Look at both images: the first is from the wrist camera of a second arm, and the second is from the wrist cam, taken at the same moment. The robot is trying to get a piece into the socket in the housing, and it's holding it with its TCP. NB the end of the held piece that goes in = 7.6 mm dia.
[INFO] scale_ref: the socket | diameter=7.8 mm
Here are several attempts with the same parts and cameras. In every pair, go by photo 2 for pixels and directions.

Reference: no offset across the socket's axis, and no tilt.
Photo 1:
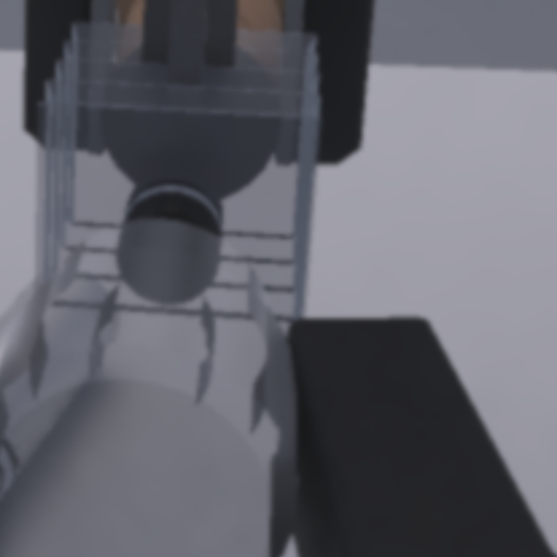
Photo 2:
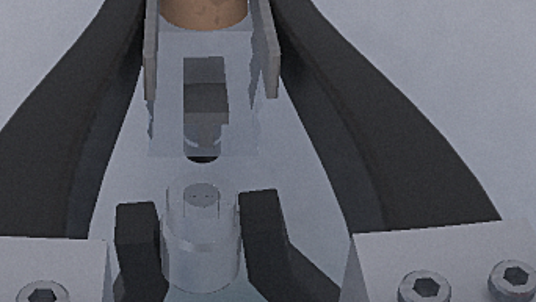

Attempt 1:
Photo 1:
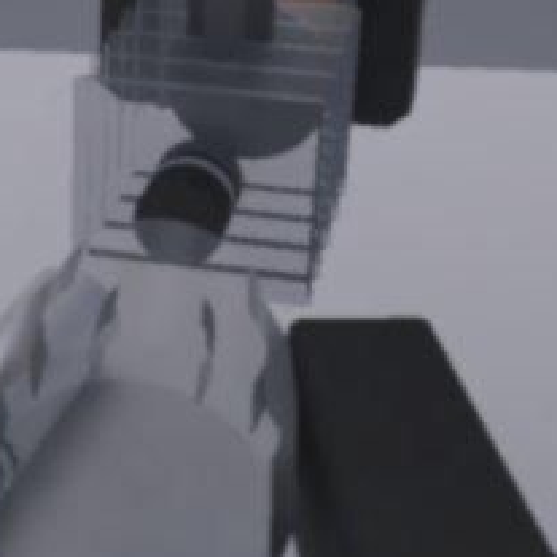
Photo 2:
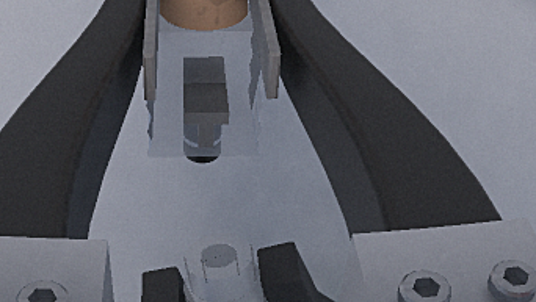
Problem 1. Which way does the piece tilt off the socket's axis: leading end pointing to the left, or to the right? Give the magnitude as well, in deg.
left, 8°
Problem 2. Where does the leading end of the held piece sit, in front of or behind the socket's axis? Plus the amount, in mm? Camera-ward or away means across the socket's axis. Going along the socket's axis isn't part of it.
behind, 3.0 mm
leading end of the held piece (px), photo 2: (202,152)
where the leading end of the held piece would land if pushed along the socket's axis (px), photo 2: (218,246)
